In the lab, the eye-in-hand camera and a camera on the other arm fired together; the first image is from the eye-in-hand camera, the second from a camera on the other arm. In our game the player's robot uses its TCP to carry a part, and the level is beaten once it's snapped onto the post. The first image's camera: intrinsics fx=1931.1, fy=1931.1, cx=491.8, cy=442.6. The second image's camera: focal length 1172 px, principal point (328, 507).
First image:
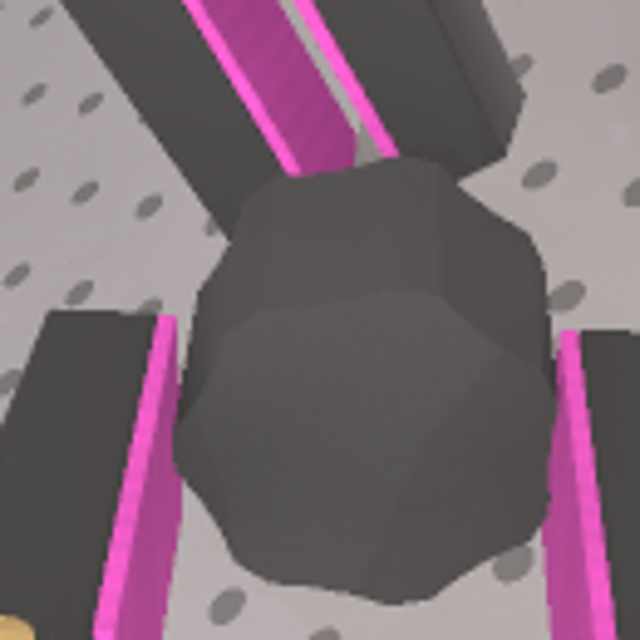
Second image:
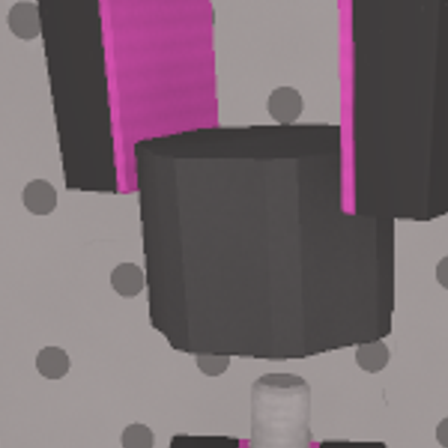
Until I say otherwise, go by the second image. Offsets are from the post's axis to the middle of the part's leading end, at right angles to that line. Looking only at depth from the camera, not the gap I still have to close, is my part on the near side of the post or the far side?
It's on the near side.
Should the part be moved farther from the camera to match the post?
Yes
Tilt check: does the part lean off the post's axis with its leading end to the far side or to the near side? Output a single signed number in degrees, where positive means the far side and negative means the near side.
+1
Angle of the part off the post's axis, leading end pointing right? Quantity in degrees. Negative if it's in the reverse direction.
+4
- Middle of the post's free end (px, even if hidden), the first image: (378, 275)
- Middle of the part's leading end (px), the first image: (375, 310)
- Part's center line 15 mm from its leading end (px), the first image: (372, 399)
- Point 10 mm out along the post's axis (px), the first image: (370, 334)
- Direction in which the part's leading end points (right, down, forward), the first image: [-0.03, -0.58, 0.82]
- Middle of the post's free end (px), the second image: (281, 380)
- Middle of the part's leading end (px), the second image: (275, 323)
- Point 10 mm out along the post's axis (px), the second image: (284, 308)
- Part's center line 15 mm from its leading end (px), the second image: (270, 208)
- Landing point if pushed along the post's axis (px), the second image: (273, 382)
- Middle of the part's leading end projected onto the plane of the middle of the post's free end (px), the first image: (381, 262)
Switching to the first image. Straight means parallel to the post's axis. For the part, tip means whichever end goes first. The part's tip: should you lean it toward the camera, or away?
toward
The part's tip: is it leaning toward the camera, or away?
away
